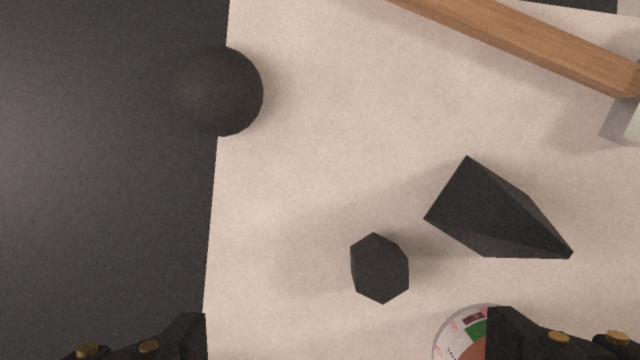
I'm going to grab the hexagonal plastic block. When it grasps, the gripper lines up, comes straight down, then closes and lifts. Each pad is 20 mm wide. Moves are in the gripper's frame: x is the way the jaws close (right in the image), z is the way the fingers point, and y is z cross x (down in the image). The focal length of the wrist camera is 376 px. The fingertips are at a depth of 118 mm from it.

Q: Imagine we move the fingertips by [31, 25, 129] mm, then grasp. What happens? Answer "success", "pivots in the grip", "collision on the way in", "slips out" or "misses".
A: success

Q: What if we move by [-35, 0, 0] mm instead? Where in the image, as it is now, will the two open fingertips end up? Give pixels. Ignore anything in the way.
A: [92, 344] and [373, 338]

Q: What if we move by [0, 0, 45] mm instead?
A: [236, 282] and [437, 278]

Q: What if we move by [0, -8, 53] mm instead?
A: [239, 257] and [432, 254]

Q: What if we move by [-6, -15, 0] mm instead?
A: [183, 298] and [467, 292]

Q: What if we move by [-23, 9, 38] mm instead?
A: [178, 311] and [388, 306]

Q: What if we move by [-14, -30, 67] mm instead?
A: [212, 204] and [394, 201]
